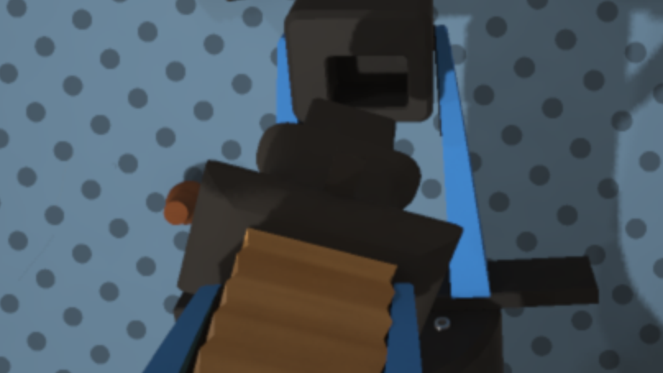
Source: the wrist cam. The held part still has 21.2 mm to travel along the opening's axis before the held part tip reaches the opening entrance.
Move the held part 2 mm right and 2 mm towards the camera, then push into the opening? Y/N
No. Twist the held part 19 degrees counterclockwise, as seen from its rear end. Then make that move, and push it straight in.
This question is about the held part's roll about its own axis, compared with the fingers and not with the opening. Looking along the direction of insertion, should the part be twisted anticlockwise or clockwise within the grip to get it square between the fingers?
anticlockwise
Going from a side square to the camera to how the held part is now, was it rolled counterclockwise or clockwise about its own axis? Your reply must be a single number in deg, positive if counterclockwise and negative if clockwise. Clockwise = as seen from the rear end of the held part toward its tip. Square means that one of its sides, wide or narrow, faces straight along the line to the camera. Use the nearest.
-4
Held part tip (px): (347, 132)
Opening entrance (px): (367, 83)
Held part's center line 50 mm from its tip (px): (307, 302)
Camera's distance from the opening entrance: 17.9 cm
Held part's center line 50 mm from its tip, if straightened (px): (307, 302)
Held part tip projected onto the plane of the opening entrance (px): (358, 87)
